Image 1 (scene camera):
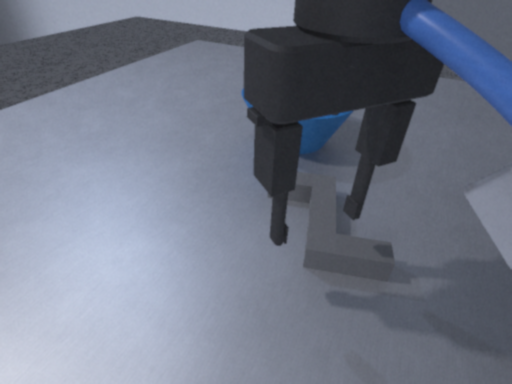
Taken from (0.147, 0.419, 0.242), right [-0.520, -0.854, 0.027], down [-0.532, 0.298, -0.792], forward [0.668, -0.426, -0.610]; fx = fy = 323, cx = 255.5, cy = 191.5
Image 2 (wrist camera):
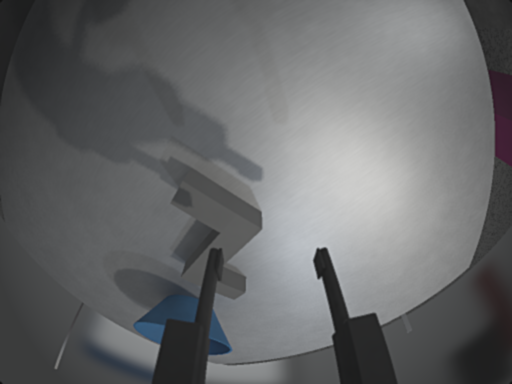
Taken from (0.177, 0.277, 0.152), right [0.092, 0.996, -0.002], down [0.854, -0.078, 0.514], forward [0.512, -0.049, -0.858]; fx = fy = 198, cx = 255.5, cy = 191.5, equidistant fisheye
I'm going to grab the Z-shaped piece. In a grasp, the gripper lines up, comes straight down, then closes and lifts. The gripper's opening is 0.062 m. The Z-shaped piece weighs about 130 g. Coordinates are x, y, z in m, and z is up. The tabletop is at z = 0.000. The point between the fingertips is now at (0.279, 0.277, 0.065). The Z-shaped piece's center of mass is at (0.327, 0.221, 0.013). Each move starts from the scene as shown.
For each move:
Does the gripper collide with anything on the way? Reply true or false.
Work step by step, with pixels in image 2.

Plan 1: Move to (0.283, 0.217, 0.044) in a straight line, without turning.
Path of the gripper's tip: (269, 255) to (193, 240)
Height above the table: 0.065 m to 0.044 m
Nothing is in the way.
Answer: false

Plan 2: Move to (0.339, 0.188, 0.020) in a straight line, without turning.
Path of the gripper's tip: (269, 255) to (189, 262)
Height above the table: 0.065 m to 0.020 m
After 0.102 m, a finger hits the Z-shaped piece at (224, 259).
Answer: true

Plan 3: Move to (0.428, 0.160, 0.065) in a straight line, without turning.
Path of the gripper's tip: (269, 255) to (185, 326)
Height above the table: 0.065 m to 0.065 m
After 0.172 m, a finger hits the bowl at (163, 325).
Answer: true

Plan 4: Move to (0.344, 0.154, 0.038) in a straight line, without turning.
Path of the gripper's tip: (269, 255) to (159, 275)
Height above the table: 0.065 m to 0.038 m
Nothing is in the way.
Answer: false

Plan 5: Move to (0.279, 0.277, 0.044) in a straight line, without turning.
Path of the gripper's tip: (269, 255) to (268, 234)
Height above the table: 0.065 m to 0.044 m
Nothing is in the way.
Answer: false
